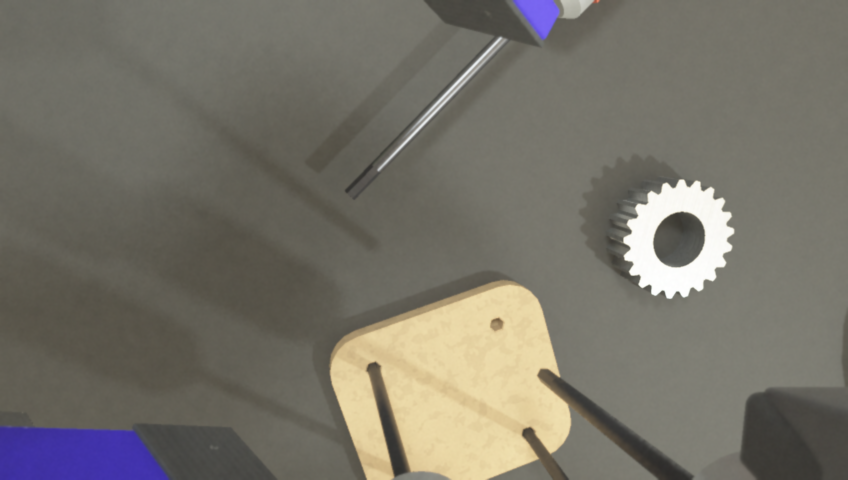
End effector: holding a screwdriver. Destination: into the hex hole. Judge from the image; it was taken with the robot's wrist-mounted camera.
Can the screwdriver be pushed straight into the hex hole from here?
Not yet. Tilt the screwdriver's tail end 2.7° to the right and 8.5° toward the bottom of the picture, pivoting on its leading end. Roll it 17.0° anticlockwise, as seen from its tail end. Then push it straight in.
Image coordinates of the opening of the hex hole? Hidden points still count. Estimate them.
(497, 324)
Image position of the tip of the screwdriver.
(543, 374)
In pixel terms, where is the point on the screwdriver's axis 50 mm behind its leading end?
(643, 452)
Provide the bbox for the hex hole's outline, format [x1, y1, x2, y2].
[490, 317, 503, 331]
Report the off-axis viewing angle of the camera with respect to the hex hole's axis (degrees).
25.2°
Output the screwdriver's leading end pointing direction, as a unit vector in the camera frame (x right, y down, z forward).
[-0.13, -0.04, 0.99]
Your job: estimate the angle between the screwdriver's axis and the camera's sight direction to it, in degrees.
23.2°
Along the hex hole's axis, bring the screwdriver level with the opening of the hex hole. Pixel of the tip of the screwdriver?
(498, 326)
